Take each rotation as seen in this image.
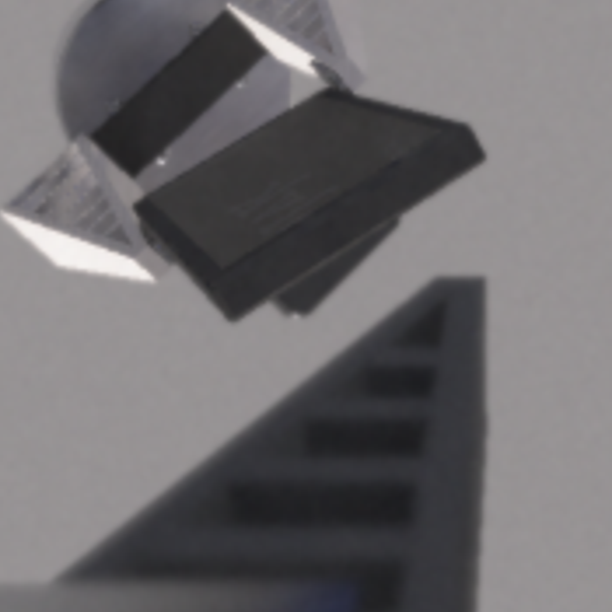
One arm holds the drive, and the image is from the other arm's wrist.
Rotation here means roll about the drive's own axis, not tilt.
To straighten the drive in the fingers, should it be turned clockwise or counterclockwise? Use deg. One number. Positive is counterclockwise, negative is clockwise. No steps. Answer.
13
